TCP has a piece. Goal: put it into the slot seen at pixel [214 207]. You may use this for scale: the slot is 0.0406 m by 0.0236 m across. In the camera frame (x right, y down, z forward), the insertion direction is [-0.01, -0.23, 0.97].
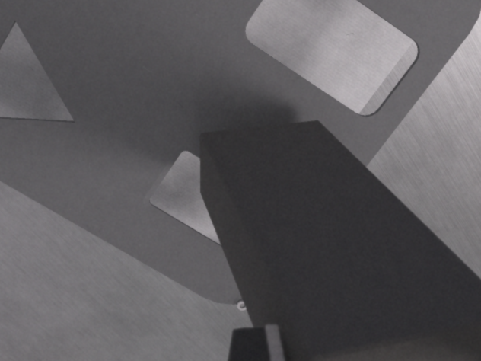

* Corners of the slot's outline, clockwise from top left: (183, 149), (282, 210), (244, 261), (146, 203)
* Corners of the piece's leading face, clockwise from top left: (201, 133), (317, 120), (312, 178), (201, 192)
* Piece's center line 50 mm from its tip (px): (329, 261)
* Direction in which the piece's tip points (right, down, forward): [-0.23, -0.36, 0.90]
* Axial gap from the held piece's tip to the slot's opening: 0.96 cm
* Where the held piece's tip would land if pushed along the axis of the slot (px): (256, 146)
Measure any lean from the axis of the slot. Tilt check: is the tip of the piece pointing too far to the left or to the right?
left
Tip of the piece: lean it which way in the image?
Right
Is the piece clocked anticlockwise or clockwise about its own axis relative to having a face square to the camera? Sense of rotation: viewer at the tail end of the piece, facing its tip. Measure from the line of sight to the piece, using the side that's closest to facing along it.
Clockwise
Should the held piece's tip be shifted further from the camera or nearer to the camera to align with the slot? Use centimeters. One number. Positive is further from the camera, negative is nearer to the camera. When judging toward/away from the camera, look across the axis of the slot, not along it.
1.97
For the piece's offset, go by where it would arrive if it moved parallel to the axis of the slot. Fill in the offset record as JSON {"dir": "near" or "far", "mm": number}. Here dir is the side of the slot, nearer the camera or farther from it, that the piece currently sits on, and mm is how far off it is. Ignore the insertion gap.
{"dir": "near", "mm": 19.7}
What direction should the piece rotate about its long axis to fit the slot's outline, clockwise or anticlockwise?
Clockwise
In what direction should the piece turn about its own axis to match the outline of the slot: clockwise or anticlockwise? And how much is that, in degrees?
Clockwise, 35°
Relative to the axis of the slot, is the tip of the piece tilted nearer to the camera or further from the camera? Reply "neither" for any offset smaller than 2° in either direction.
Nearer
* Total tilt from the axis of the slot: 15°
